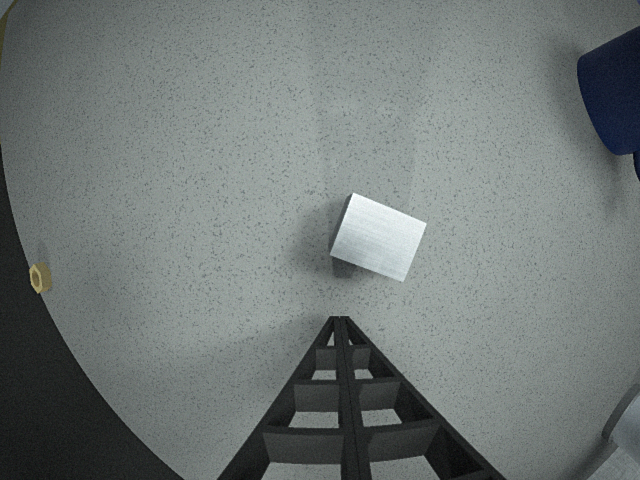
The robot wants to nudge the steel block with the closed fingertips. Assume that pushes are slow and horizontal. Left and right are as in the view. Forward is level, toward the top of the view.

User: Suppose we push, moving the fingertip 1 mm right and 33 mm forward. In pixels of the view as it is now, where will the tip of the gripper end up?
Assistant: (342, 247)

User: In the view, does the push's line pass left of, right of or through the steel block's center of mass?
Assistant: Left of it

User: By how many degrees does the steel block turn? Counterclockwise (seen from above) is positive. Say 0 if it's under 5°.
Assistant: -15

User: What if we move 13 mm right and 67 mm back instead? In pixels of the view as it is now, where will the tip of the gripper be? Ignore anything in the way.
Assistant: (360, 429)
